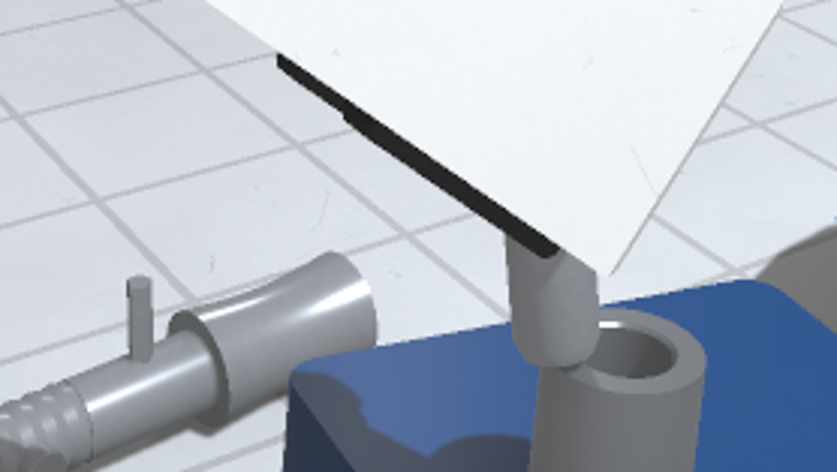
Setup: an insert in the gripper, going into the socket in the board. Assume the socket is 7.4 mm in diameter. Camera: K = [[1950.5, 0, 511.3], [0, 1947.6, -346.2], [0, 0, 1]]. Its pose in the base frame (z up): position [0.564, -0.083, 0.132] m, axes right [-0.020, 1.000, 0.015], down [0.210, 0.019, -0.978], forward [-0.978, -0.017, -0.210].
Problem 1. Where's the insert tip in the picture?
(557, 352)
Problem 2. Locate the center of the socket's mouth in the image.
(624, 349)
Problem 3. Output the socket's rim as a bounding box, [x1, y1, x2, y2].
[575, 323, 673, 376]
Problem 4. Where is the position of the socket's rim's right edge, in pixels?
(673, 356)
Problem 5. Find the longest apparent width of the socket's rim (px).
100 px
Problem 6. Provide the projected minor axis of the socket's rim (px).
51 px
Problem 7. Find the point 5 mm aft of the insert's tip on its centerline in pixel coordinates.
(552, 284)
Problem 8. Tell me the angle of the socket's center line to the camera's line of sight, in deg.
61°
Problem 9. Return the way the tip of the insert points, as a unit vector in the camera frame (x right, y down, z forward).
[0.08, 1.00, 0.06]
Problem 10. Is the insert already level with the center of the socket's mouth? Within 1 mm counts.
Yes
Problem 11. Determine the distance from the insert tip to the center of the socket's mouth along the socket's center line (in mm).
0.7 mm
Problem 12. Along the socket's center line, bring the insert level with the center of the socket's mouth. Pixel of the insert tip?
(557, 360)
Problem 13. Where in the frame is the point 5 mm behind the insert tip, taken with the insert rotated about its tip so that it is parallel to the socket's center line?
(564, 288)
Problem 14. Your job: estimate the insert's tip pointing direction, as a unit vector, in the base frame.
[0.15, 0.09, -0.98]
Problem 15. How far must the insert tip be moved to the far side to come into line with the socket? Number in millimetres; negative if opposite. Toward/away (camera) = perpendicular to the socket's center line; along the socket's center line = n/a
2.9
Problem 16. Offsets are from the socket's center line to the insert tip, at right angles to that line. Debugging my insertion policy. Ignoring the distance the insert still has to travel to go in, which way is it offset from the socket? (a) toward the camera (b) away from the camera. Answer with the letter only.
a
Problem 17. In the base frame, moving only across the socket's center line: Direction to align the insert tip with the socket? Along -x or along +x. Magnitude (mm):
-x, 2.5 mm
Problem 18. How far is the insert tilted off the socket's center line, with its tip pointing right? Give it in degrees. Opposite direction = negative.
10
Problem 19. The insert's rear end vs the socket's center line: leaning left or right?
Left
